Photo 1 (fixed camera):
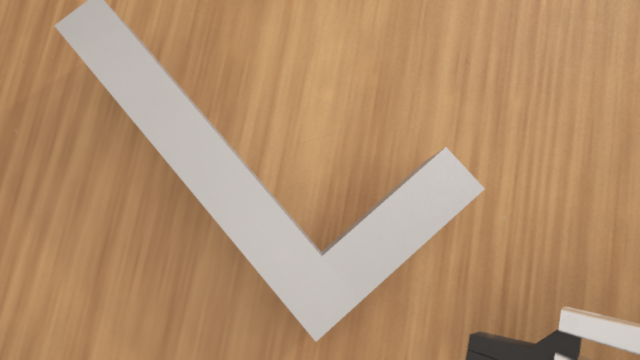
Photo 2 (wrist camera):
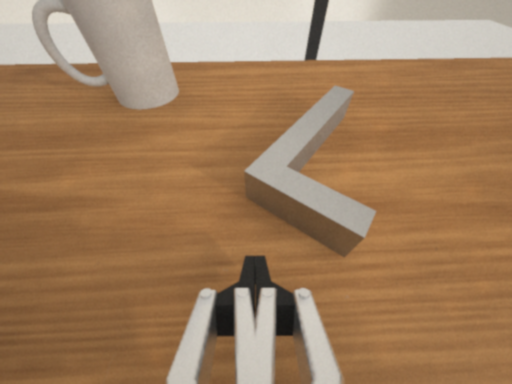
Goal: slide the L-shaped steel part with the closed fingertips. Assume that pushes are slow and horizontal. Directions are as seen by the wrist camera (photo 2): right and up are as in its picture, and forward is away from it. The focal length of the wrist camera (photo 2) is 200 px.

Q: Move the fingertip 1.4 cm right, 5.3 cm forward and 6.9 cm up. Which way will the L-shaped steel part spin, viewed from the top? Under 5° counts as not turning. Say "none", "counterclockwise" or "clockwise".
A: clockwise

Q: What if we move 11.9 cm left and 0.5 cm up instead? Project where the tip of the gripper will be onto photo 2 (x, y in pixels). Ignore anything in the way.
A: (49, 259)
